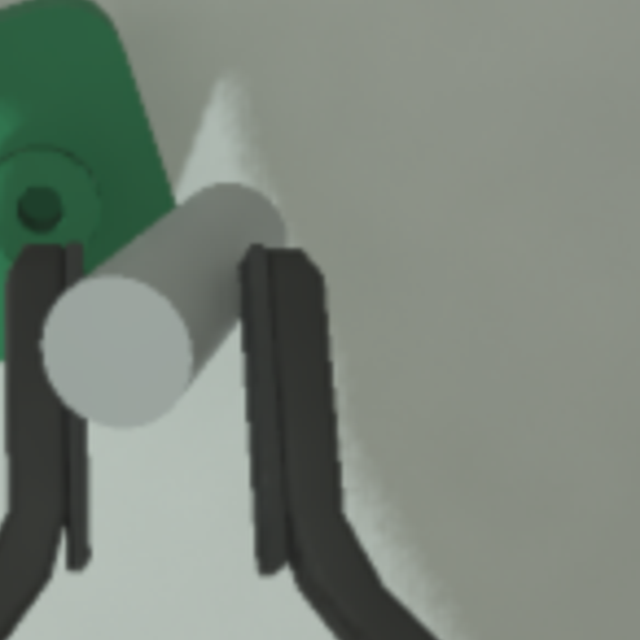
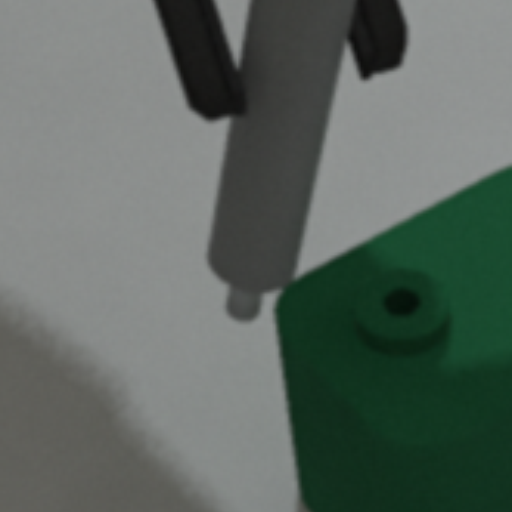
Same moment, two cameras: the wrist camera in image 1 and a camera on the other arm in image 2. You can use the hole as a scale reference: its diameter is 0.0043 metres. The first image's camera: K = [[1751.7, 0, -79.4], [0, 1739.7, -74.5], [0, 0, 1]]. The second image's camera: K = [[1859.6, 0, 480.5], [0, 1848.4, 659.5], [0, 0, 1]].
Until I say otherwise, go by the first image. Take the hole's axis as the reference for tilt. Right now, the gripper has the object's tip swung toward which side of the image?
Right
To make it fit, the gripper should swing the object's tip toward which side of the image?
Left
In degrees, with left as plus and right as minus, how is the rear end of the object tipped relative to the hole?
+15°
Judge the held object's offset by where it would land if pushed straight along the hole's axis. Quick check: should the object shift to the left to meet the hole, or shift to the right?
It should shift to the left.
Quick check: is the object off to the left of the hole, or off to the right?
It's off to the right.
